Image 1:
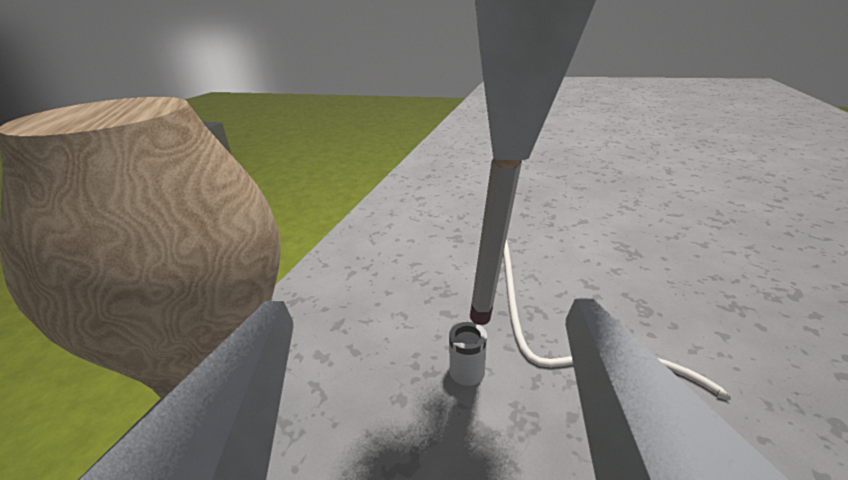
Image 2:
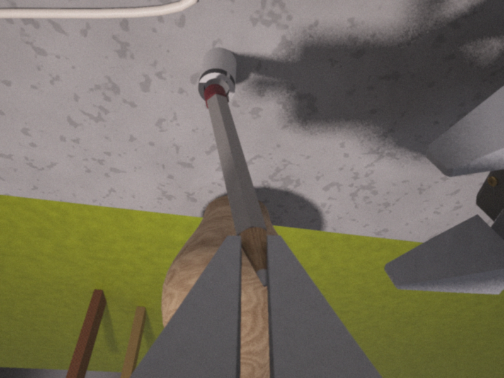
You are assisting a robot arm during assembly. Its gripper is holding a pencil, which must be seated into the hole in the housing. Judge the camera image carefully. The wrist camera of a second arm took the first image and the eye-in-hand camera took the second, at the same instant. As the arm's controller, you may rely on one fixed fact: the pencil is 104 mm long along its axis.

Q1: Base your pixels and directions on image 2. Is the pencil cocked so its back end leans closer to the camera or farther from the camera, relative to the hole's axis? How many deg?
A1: closer, 6.4°
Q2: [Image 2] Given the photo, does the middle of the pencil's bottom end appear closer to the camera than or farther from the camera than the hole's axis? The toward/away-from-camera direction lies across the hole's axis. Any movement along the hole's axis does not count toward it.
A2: closer
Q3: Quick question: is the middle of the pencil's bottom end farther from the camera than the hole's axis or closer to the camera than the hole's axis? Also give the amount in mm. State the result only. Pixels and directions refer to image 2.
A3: closer, 5.6 mm
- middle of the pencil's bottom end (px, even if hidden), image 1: (480, 317)
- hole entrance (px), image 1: (467, 334)
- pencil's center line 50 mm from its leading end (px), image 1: (492, 242)
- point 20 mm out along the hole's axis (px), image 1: (468, 303)
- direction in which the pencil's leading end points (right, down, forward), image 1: [-0.01, 0.73, 0.69]
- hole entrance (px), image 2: (216, 89)
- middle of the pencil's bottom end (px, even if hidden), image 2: (214, 92)
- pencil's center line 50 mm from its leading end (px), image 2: (231, 157)
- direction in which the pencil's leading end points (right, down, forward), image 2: [-0.21, -0.69, 0.70]
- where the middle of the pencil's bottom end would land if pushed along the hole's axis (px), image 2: (216, 79)
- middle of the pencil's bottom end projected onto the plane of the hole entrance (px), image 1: (479, 335)
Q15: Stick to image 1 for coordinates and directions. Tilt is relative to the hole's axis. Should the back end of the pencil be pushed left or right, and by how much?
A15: Left, 4.3°
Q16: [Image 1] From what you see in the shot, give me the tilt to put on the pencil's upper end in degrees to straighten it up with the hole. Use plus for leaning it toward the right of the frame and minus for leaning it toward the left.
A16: -4.3°
